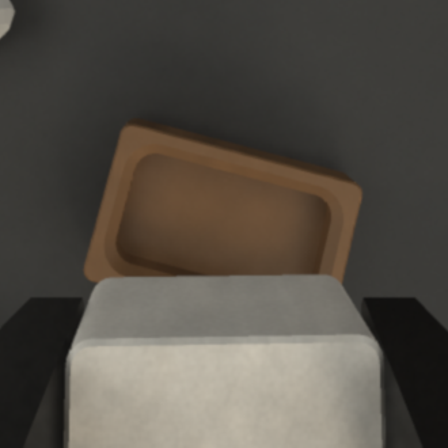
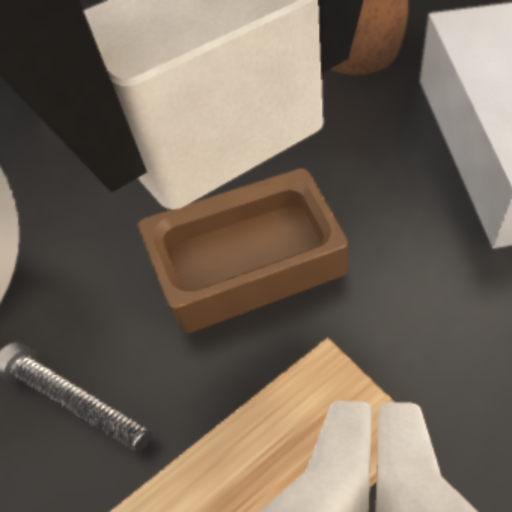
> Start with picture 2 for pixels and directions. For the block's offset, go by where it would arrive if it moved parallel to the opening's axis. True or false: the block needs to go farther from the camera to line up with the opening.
True
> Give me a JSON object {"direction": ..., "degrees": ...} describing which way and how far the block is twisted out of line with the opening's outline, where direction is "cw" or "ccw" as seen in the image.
{"direction": "ccw", "degrees": 15}
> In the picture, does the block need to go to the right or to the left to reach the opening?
It needs to go to the left.
